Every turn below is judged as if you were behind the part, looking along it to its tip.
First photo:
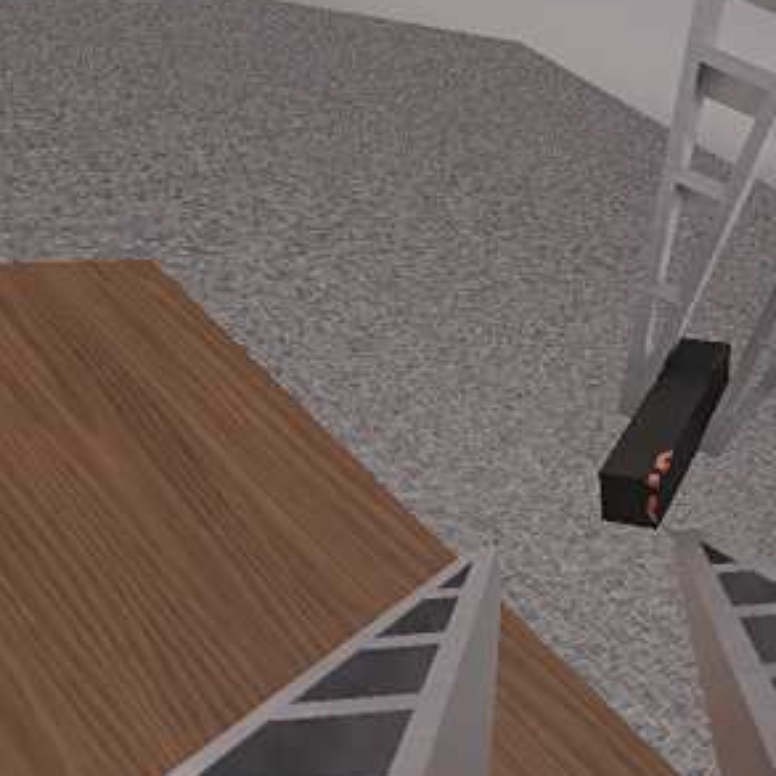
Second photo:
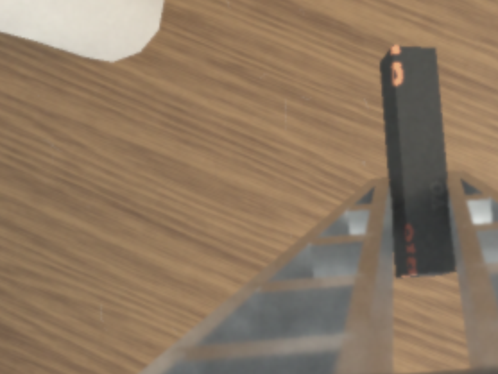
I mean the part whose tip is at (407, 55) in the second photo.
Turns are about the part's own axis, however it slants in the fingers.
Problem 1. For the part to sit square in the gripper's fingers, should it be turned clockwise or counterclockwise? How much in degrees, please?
21 deg counterclockwise
